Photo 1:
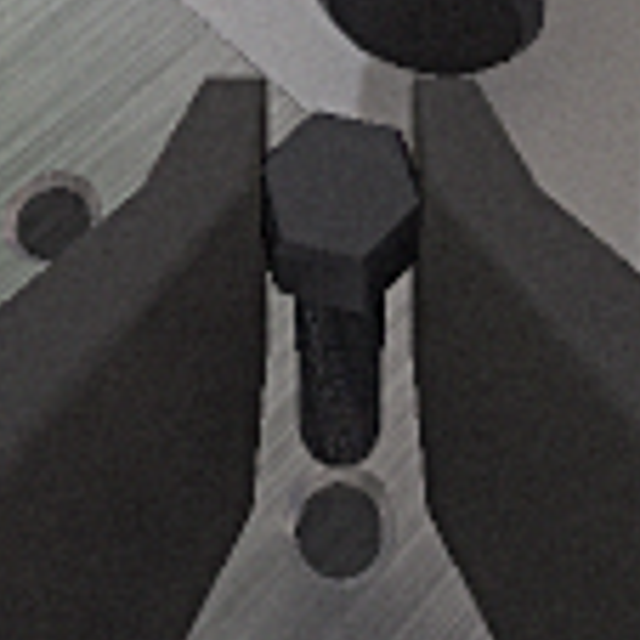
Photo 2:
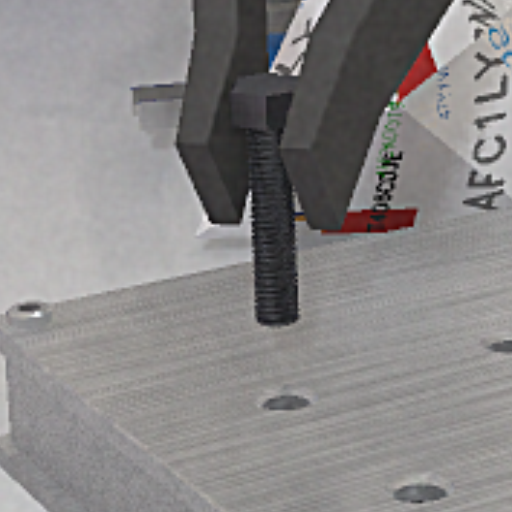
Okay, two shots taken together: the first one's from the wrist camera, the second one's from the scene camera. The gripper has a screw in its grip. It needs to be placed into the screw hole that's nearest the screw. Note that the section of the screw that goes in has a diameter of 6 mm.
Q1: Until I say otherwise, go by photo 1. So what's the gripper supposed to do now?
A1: Move the screw 2.1 mm towards the camera. Then push it straight in.
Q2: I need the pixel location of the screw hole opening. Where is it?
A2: (339, 524)
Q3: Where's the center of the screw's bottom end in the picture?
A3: (339, 426)
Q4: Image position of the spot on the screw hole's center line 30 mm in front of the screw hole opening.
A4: (339, 335)
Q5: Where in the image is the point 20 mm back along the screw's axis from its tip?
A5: (339, 288)
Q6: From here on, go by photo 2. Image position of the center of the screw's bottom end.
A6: (277, 319)
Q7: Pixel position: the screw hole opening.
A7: (286, 398)
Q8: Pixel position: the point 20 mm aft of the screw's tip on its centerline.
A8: (271, 174)
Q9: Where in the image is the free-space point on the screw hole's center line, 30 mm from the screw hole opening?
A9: (277, 182)
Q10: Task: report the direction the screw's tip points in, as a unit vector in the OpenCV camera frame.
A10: [0.02, 0.98, 0.21]
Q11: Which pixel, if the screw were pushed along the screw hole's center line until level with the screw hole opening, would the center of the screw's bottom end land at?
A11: (280, 404)
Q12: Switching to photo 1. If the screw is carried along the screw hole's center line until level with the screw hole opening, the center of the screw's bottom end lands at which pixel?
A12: (339, 494)
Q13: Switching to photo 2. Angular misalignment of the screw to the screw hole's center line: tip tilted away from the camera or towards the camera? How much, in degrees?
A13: 0°
